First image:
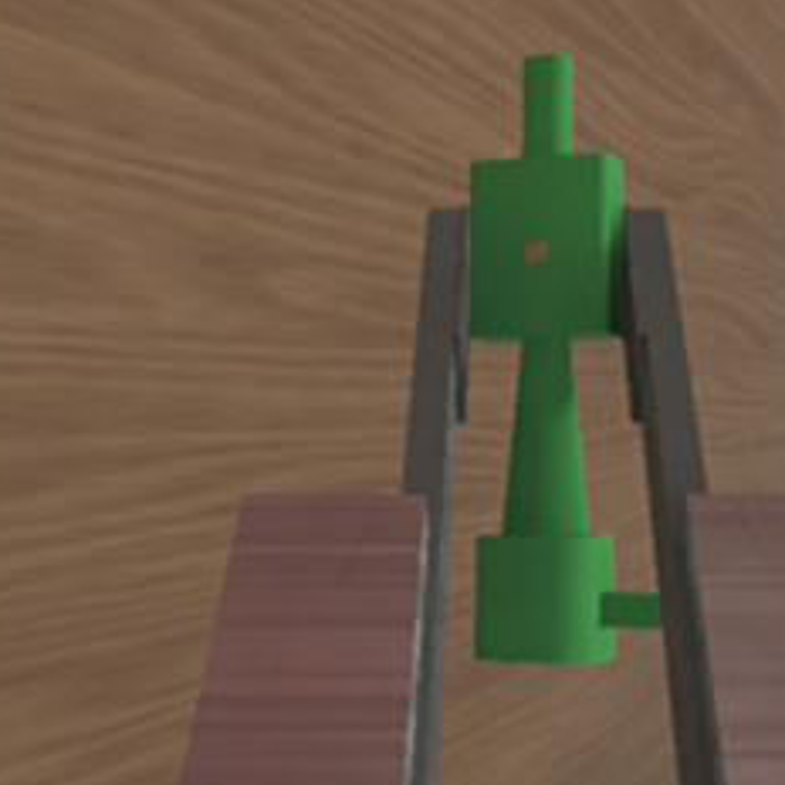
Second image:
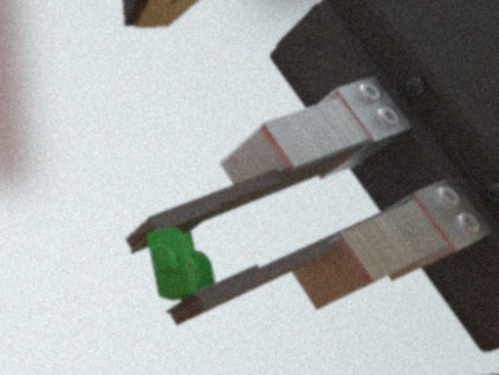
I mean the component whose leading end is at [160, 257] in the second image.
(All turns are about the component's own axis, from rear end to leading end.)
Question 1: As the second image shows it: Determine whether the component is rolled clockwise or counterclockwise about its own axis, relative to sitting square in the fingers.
clockwise

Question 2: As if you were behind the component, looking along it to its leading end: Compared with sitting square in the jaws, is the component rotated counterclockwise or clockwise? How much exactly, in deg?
19° counterclockwise

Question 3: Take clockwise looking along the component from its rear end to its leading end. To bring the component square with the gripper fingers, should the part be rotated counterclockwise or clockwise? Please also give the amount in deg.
19° clockwise

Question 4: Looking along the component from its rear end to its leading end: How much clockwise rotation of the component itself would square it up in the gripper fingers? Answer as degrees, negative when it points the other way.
19
